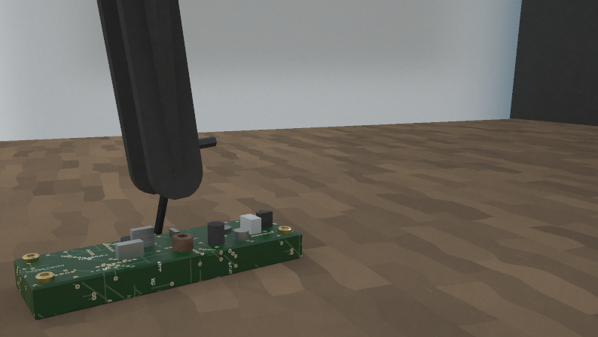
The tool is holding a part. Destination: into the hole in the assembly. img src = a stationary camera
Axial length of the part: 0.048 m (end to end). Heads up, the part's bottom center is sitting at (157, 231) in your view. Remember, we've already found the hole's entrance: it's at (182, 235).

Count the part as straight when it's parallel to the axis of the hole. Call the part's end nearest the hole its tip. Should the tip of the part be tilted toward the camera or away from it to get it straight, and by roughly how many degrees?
Toward the camera, 35.1°
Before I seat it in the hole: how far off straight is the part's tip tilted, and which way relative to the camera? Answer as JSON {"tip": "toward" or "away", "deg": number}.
{"tip": "away", "deg": 35.1}
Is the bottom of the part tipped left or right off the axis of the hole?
left
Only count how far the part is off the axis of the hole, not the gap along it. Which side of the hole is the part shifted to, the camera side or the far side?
The far side, 3.4 mm.
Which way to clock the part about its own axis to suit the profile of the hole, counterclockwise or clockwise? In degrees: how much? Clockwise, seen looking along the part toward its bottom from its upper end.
Unclear from this view: somewhere between 34.0° clockwise and 17.0° counterclockwise. A closer look or another angle would help.
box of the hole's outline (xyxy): [177, 234, 187, 237]
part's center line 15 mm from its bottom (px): (162, 207)
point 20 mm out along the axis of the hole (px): (181, 186)
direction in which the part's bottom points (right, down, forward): [-0.20, 0.68, 0.71]
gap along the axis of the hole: 1.0 mm
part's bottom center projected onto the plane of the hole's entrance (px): (158, 234)
